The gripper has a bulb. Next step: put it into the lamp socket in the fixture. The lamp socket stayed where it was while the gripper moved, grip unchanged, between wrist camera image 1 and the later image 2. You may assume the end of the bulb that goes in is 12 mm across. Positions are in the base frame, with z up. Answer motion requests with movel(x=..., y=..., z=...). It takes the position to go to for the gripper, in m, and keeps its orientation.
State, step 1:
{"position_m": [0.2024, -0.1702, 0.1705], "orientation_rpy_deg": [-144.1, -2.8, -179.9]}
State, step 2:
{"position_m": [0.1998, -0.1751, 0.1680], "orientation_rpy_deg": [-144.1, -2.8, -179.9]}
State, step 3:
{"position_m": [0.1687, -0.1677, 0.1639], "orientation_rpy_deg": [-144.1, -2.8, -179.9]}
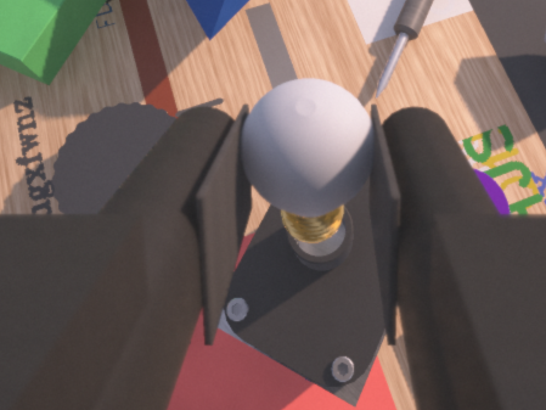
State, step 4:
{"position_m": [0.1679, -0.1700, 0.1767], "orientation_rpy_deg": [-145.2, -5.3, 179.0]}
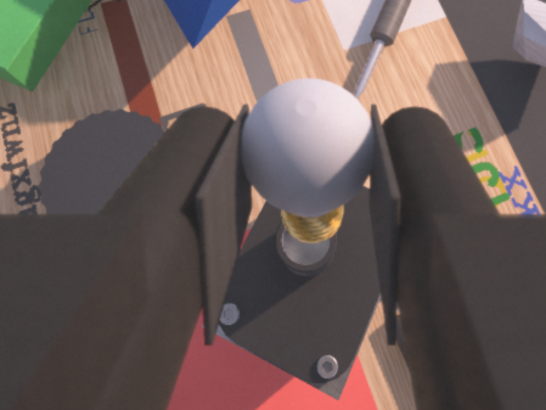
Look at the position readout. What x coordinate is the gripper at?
0.1679

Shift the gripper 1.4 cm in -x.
movel(x=0.1539, y=-0.1700, z=0.1767)
